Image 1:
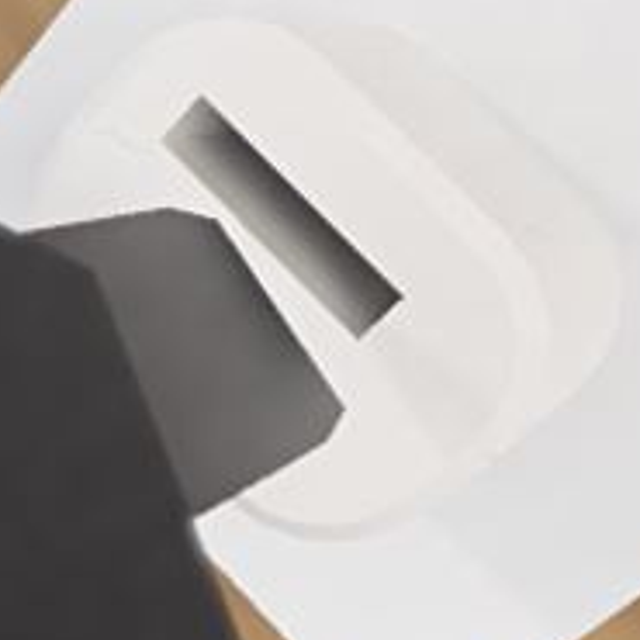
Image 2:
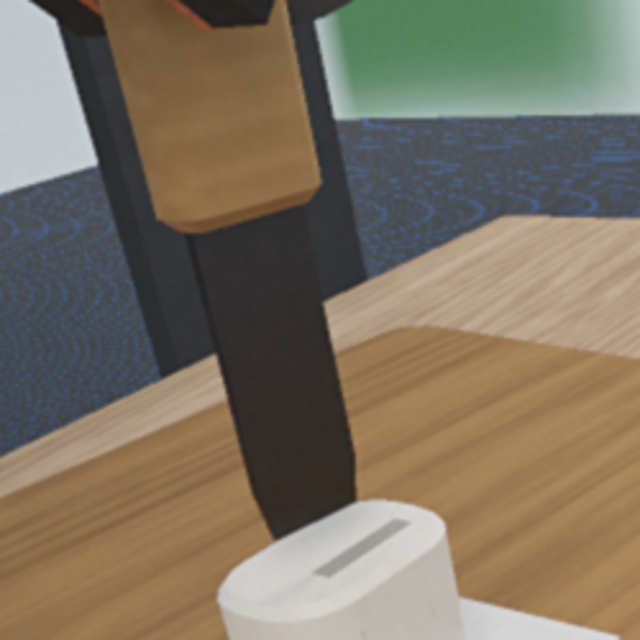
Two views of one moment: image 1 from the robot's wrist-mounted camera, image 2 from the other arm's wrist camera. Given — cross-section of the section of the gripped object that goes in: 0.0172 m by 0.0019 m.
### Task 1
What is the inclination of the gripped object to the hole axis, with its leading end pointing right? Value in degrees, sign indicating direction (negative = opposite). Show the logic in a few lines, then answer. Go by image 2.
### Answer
Leading end at (315, 521)
50 mm back along its center line: (236, 178)
If it were straight, that would be at (231, 178)
The difference has a component of 4.2 px right
At about 7.9 px/mm, that's 4.2 / 7.9 = 0.5 mm
Its back end leans asin(0.5 / 50) = 1° that way, so its leading end points left
=> -1
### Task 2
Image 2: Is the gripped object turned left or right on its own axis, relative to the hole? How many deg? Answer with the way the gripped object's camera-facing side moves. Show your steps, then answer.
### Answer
Across its leading end, its midline runs from (274, 540) to (355, 502)
Matched to the hole, that would run from (280, 542) to (349, 500)
So it's rolled about 10° left
=> left, 10°
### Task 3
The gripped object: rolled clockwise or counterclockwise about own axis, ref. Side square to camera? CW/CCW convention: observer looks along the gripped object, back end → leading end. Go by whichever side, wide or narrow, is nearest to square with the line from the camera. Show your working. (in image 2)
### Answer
Across its leading end, its midline runs from (274, 540) to (355, 502)
Square to the camera, that would run from (265, 531) to (365, 510)
So it's rolled about 31° counterclockwise
=> counterclockwise
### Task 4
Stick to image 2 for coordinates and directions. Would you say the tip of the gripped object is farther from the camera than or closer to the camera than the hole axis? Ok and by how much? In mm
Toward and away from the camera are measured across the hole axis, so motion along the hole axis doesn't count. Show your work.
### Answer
Image 2: leading end at (315, 521), hole at (363, 546)
Image 1: leading end at (275, 317), hole at (278, 216)
Let g be the gap along the axis, d the offset away from image 2's camera, and s the offset to the right in image 2
s ≈ -6.0 mm
In image 2 it looks 5.3 mm out along the axis: 0.9 g + 0.43 d + 0.01 s = 5.3
In image 1 it looks 1.1 mm out along the axis: 0.3 g + 0.95 d - 0.11 s = 1.1
Solving: g = 6.8 mm, d = -1.7 mm
=> closer, 1.7 mm
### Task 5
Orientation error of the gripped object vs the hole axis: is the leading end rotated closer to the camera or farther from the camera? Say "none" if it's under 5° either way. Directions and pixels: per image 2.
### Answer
none
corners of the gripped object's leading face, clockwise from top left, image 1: (205, 228), (218, 218), (346, 409), (334, 417)
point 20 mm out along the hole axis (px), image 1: (168, 243)
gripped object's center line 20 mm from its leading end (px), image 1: (164, 357)
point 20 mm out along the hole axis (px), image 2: (335, 426)
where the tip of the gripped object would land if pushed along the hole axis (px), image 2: (325, 560)
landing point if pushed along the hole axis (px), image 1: (307, 305)
